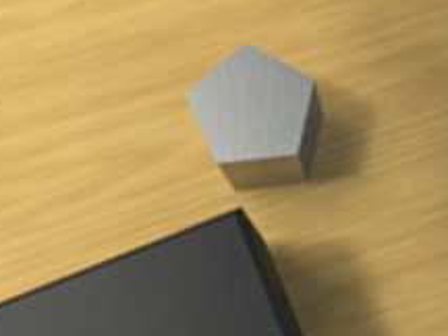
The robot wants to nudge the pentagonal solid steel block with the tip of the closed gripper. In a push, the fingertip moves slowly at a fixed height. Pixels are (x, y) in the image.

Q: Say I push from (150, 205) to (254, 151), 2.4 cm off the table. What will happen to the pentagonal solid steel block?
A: It slides, and turns counterclockwise by about 15° (seen from above).
